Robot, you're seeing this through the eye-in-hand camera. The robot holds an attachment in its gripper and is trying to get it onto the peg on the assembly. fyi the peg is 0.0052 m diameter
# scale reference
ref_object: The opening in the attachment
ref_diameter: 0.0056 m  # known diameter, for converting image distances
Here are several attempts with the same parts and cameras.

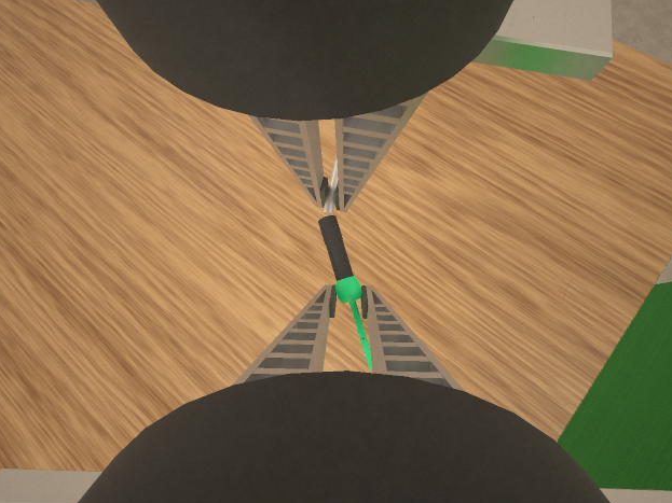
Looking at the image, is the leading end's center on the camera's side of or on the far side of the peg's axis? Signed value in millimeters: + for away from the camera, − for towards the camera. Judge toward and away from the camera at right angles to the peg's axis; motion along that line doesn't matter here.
-1
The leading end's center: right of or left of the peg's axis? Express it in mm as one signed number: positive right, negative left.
0
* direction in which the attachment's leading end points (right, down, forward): [-0.29, -0.94, 0.15]

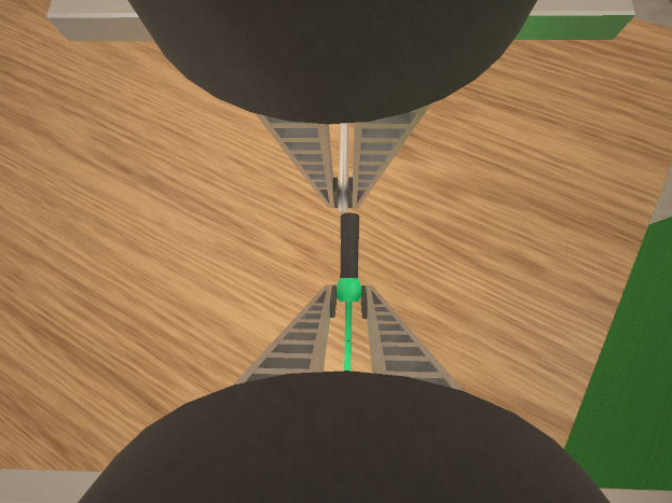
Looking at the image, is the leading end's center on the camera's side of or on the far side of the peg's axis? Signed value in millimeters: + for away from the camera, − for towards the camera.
-4
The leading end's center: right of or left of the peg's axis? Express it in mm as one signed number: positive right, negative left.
4
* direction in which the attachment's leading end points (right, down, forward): [0.02, -0.99, 0.13]

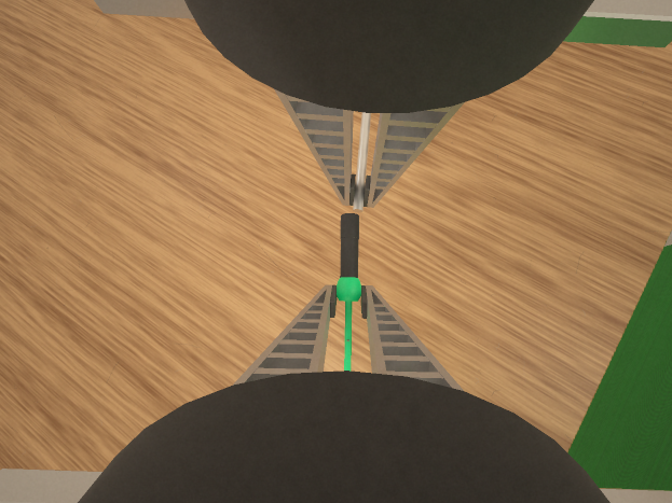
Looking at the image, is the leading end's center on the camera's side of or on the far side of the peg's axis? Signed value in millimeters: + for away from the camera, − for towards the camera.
0
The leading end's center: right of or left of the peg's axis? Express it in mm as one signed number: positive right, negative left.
-4
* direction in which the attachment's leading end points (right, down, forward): [0.02, -0.98, 0.17]

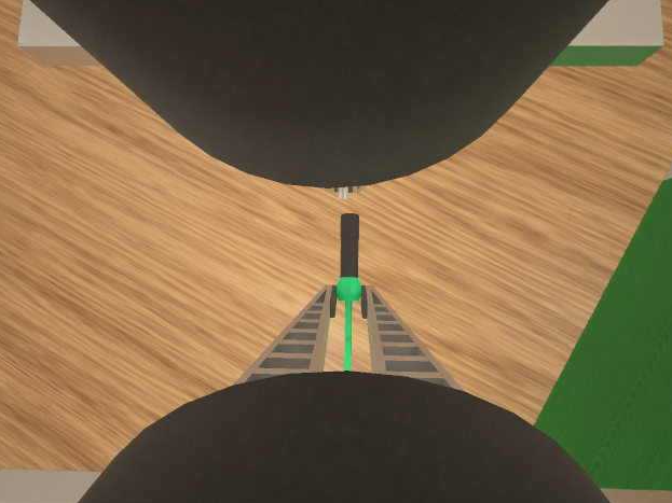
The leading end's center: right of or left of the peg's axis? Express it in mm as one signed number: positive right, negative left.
4
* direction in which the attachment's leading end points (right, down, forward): [0.02, -0.98, 0.17]

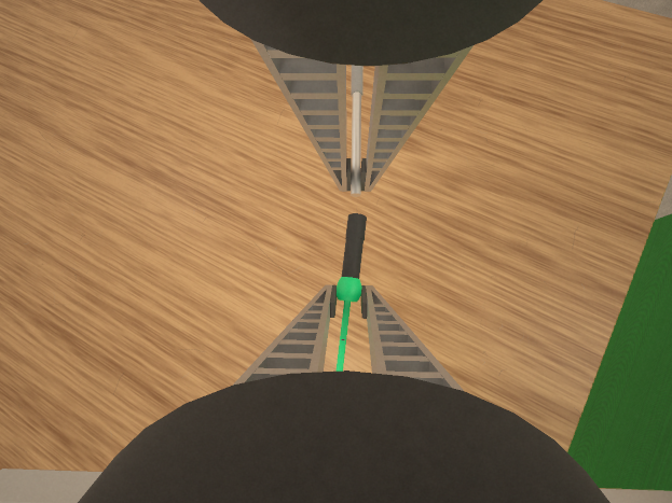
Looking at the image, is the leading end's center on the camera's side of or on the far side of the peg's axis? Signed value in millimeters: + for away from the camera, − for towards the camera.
0
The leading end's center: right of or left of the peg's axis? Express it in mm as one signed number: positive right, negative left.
1
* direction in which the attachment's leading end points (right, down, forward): [0.12, -0.98, 0.17]

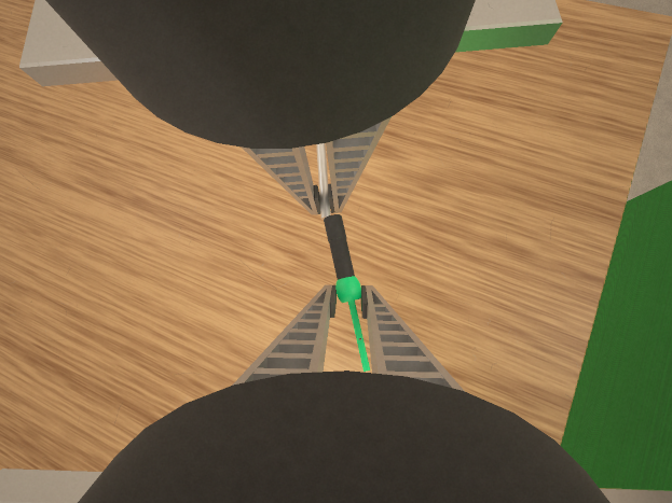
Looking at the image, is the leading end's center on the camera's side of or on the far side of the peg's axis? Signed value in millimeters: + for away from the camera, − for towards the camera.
-7
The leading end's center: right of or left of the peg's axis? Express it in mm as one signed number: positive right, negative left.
3
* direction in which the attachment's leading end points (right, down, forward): [-0.22, -0.96, 0.18]

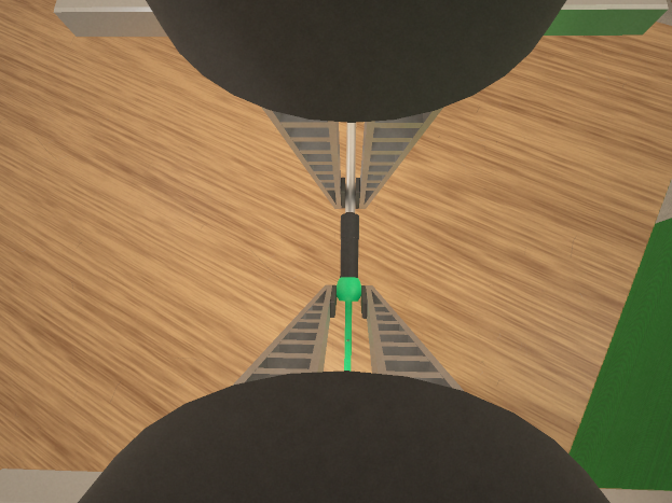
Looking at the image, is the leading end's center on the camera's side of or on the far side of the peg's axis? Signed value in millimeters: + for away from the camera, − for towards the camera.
0
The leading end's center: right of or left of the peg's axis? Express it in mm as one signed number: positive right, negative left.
0
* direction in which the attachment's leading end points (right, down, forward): [0.02, -0.98, 0.17]

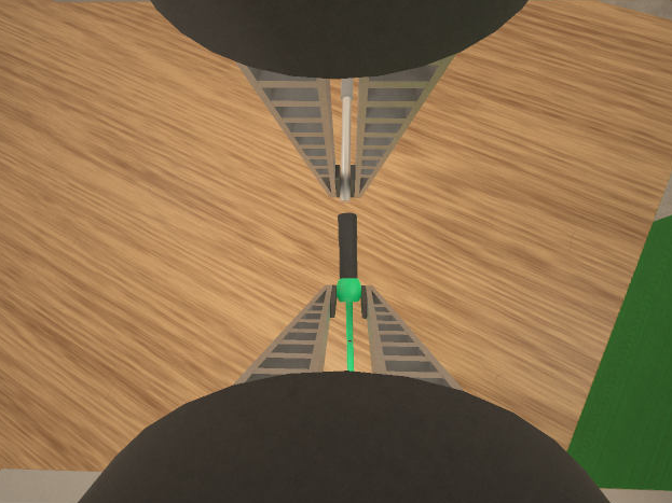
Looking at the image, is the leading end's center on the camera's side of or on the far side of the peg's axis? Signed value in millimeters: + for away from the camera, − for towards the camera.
1
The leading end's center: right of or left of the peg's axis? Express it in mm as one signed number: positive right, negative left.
1
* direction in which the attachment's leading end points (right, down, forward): [-0.02, -0.99, 0.12]
